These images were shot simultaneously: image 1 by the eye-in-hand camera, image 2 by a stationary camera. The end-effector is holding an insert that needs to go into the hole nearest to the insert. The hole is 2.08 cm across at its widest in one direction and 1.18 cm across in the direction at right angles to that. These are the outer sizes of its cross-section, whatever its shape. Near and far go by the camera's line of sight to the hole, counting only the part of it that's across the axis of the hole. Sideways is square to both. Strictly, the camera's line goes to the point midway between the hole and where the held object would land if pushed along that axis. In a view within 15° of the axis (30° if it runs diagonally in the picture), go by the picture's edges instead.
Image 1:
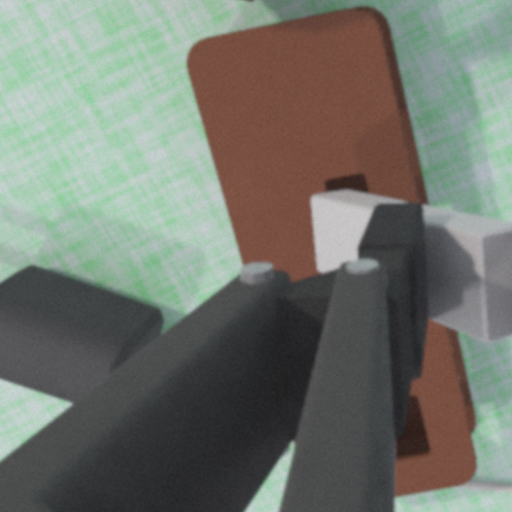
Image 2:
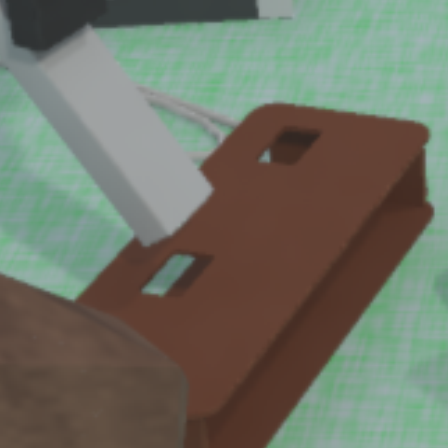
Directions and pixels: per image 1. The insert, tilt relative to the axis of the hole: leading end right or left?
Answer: Left
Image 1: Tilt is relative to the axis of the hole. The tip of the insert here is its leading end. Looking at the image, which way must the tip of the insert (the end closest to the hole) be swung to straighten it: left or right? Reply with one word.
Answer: right
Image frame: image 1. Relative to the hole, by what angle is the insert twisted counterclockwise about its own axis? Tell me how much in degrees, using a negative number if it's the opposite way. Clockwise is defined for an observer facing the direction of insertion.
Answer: -9.6
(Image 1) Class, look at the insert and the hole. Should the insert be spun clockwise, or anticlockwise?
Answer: anticlockwise
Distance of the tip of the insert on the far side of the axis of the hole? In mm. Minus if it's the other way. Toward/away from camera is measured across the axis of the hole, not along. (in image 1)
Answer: 1.7
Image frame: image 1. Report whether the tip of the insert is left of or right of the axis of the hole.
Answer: Left
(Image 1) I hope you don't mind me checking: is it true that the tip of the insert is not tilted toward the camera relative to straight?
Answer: Yes
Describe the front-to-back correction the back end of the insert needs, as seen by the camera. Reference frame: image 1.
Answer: Leaning away from the camera
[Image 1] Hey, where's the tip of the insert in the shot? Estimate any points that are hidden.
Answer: (333, 230)
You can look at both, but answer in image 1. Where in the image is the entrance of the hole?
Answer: (352, 211)
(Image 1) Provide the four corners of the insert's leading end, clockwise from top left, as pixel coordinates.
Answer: (312, 196), (347, 191), (353, 262), (318, 269)
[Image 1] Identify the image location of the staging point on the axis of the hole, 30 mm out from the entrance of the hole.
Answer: (334, 246)
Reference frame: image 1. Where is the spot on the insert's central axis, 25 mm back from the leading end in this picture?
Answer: (377, 243)
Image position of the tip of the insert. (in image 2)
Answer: (180, 219)
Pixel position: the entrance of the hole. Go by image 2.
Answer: (176, 273)
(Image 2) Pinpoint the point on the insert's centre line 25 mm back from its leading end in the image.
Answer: (117, 136)
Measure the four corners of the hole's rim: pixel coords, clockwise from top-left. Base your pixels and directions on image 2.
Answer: (174, 248), (216, 255), (179, 298), (136, 290)
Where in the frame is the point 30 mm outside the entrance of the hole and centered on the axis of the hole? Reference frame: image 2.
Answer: (164, 165)
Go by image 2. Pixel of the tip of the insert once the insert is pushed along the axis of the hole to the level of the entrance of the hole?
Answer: (186, 274)
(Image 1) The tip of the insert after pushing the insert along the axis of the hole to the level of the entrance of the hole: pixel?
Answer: (342, 213)
